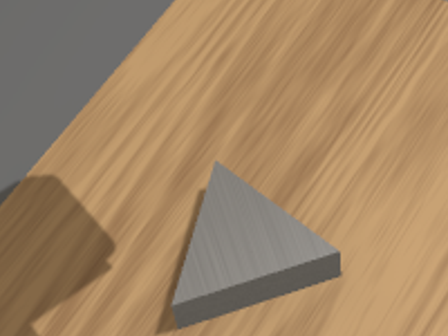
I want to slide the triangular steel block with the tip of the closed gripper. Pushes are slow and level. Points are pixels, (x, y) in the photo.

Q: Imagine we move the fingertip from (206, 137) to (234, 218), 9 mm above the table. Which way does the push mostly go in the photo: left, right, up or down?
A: down

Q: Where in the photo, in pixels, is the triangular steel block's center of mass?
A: (244, 249)

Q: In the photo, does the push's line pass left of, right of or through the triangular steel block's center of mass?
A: Through it

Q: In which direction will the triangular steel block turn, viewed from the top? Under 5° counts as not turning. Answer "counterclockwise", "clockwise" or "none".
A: none
